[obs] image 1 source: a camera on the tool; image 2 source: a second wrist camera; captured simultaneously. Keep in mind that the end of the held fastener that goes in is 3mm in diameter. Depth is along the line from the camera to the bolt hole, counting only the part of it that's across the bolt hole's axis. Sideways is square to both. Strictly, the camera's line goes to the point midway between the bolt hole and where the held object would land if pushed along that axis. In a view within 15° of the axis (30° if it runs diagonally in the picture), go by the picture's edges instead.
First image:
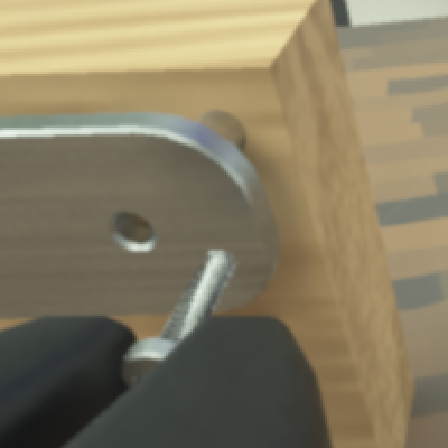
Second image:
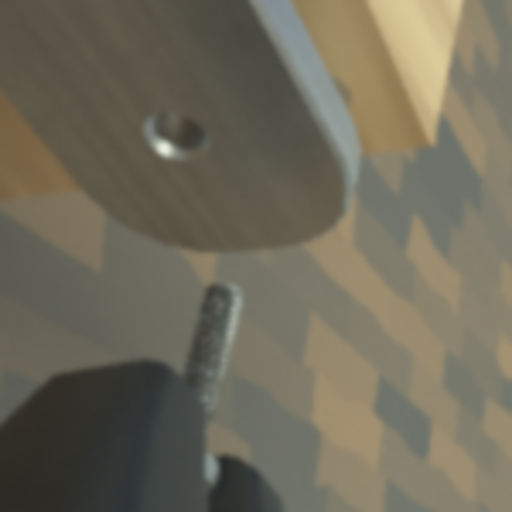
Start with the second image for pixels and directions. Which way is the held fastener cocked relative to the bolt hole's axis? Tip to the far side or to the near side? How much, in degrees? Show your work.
If it were straight, the held fastener would be seen about 58° from end-on
It's seen about 58° from end-on
Its rear end leans 58 - 58 = 0°
=> 0°
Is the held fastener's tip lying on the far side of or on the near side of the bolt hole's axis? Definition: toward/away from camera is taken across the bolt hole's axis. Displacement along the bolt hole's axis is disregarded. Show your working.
The second image: tip at [225, 292], bolt hole at [177, 137]
The first image: tip at [221, 262], bolt hole at [132, 231]
Let g be the gap along the axis, d the offset away from the second image's camera, and s the offset to the right in the second image
s ≈ 6.4 mm
In the second image it looks 9.5 mm out along the axis: 0.79 g + 0.61 d - 0.03 s = 9.5
In the first image it looks 7.7 mm across the axis (right is positive): 0.99 d - 0.13 s = 7.7
Solving: g = 5.6 mm, d = 8.6 mm
=> Far side
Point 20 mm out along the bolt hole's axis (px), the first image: [34, 365]
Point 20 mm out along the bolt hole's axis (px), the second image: [103, 379]
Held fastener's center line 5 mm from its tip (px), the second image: [210, 348]
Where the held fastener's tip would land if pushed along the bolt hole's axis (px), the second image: [240, 233]
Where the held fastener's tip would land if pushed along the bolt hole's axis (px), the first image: [238, 230]
